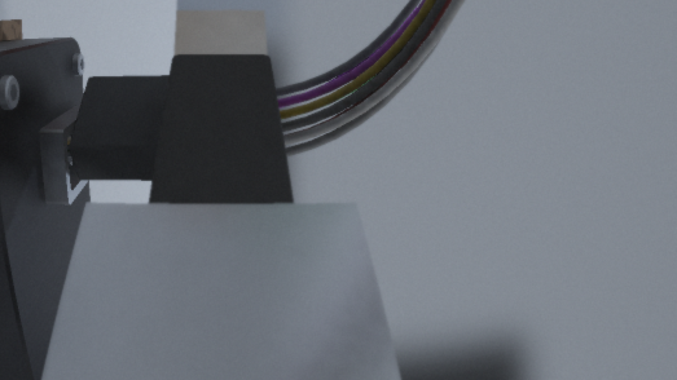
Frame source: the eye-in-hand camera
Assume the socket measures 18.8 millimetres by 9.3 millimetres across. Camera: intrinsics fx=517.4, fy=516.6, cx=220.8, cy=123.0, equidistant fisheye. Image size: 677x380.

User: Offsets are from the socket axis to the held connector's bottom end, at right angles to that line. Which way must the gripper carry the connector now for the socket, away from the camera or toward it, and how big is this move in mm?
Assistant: Away from the camera, 3.0 mm.
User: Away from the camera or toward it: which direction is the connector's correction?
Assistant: Away from the camera.
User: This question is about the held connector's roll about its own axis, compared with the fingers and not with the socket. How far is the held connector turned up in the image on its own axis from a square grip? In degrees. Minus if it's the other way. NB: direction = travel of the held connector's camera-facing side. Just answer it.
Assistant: -9.1
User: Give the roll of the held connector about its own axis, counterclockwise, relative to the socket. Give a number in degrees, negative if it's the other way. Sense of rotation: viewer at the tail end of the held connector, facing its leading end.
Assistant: 31.9
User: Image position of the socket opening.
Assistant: [83, 150]
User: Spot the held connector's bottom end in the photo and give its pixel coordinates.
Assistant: [83, 126]
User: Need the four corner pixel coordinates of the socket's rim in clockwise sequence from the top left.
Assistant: [66, 138], [94, 115], [96, 160], [71, 192]
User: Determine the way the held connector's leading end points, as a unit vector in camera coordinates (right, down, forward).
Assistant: [-1.00, 0.01, 0.01]
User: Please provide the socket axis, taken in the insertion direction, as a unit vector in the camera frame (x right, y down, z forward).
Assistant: [-1.00, 0.00, 0.00]
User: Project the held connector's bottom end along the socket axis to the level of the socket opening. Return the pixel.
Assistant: [78, 126]
